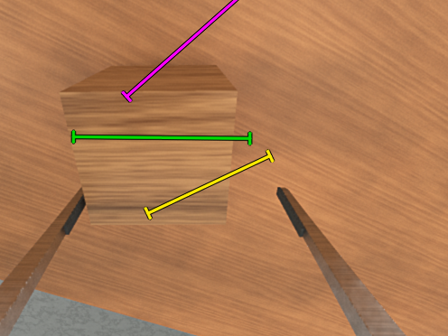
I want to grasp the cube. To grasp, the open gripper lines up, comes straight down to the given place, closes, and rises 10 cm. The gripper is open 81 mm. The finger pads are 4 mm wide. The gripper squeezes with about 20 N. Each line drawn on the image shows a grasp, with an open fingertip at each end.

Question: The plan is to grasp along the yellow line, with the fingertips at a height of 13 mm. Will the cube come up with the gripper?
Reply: No.
